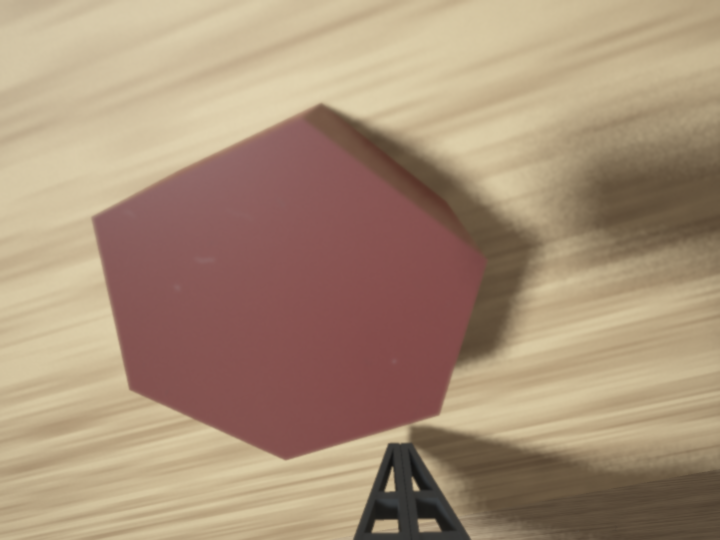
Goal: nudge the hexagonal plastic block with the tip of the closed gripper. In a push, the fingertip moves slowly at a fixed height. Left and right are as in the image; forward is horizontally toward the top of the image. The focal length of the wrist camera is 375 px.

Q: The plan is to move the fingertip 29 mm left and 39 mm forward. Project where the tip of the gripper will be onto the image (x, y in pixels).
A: [291, 352]

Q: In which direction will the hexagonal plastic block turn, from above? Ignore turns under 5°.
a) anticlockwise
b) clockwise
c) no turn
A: b

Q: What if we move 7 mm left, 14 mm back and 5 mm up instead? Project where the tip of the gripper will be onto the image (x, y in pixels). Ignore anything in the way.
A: [376, 497]
